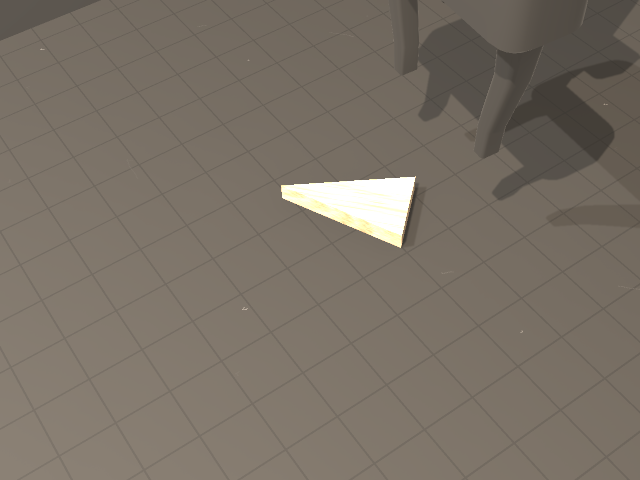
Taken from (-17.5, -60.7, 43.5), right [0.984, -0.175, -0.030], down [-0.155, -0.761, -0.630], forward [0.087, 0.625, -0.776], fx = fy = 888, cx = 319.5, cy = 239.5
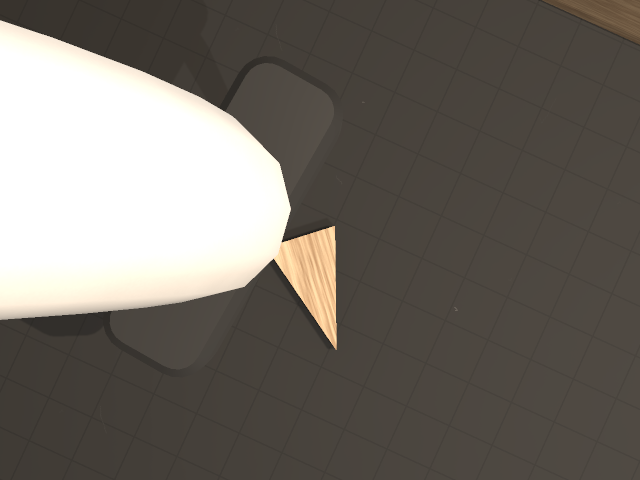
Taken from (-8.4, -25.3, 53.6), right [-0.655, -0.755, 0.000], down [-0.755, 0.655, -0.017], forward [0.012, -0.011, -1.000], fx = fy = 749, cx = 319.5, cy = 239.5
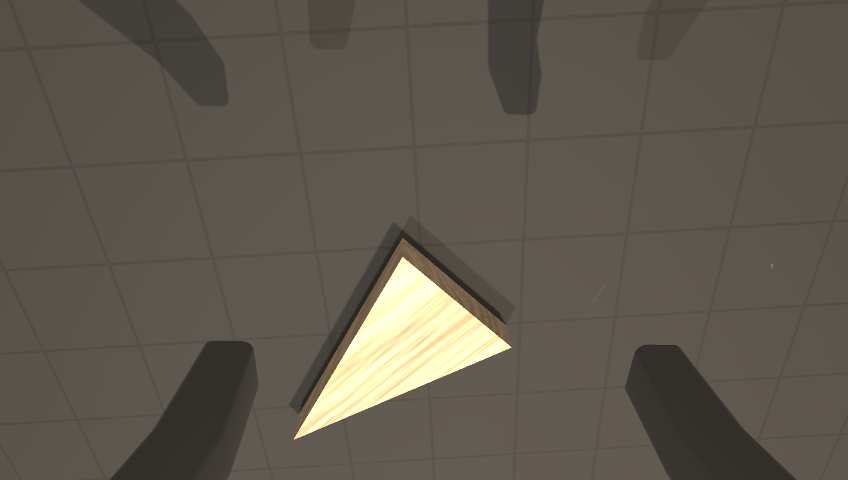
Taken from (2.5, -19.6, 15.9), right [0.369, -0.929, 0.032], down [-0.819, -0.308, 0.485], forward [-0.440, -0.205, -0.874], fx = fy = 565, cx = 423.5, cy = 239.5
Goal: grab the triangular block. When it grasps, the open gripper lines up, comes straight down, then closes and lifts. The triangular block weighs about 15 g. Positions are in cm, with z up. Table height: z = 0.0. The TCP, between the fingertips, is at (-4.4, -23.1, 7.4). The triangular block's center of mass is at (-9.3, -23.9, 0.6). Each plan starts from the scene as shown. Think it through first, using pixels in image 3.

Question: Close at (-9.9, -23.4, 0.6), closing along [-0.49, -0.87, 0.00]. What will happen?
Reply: Open fingertips: (303, 284) and (445, 410)
Their height above the table: 0.6 cm
Way in: clear.
The fingers overlap it by 0.7 cm from their tips.
Width at the pads: 3.1 cm
Once gripped, the pads press on it about 15° from head-on.
Weight: about 15 g
Center of mass: (399, 342), 0.8 cm horizontally from the middle of where it's gripped
The pads can hold that.
Answer: It's held firmly, and lifts cleanly.

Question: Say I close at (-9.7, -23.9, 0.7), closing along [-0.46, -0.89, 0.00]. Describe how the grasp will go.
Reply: Open fingertips: (317, 287) and (462, 412)
Their height above the table: 0.7 cm
Way in: clear.
The fingers overlap it by 0.5 cm from their tips.
Width at the pads: 3.3 cm
Once gripped, the pads press on it about 15° from head-on.
Weight: about 15 g
Center of mass: (399, 342), 0.4 cm horizontally from the middle of where it's gripped
The pads can hold that.
Answer: It's held firmly, and lifts cleanly.

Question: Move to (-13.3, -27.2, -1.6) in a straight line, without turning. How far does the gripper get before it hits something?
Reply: Path of the gripper's tip: (445, 368) to (439, 401)
Height above the table: 7.4 cm to -1.6 cm
After 9.3 cm, a finger hits the triangular block at (329, 410).
Answer: About 9.3 cm

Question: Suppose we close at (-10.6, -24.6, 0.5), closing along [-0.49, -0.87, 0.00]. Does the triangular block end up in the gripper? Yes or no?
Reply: Open fingertips: (332, 308) and (466, 428)
Their height above the table: 0.5 cm
Way in: clear.
The fingers overlap it by 0.7 cm from their tips.
Width at the pads: 3.0 cm
Once gripped, the pads press on it about 15° from head-on.
Weight: about 15 g
Center of mass: (399, 342), 0.8 cm horizontally from the middle of where it's gripped
The pads can hold that.
Answer: Yes

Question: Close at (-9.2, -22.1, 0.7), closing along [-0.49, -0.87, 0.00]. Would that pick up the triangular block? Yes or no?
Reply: Open fingertips: (266, 254) and (418, 390)
Their height above the table: 0.7 cm
Way in: clear.
The fingers overlap it by 0.5 cm from their tips.
Width at the pads: 3.0 cm
Once gripped, the pads press on it about 15° from head-on.
Weight: about 15 g
Center of mass: (399, 342), 0.8 cm horizontally from the middle of where it's gripped
The pads can hold that.
Answer: Yes

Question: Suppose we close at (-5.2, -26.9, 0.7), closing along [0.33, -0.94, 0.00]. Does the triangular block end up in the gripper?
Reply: Open fingertips: (414, 272) and (643, 275)
Their height above the table: 0.7 cm
Way in: a finger hits the triangular block at (407, 298).
Answer: No

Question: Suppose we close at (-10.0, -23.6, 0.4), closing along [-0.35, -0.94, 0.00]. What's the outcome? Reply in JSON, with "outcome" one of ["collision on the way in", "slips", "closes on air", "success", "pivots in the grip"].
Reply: Open fingertips: (296, 293) and (459, 401)
Their height above the table: 0.4 cm
Way in: clear.
The fingers overlap it by 0.8 cm from their tips.
Width at the pads: 3.1 cm
Once gripped, the pads press on it about 15° from head-on.
Weight: about 15 g
Center of mass: (399, 342), 0.7 cm horizontally from the middle of where it's gripped
The pads can hold that.
Answer: {"outcome": "success"}

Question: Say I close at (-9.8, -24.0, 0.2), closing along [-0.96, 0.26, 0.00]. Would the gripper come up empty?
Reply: Open fingertips: (339, 408) and (461, 274)
Their height above the table: 0.2 cm
Way in: a finger hits the triangular block at (326, 423).
Answer: Yes
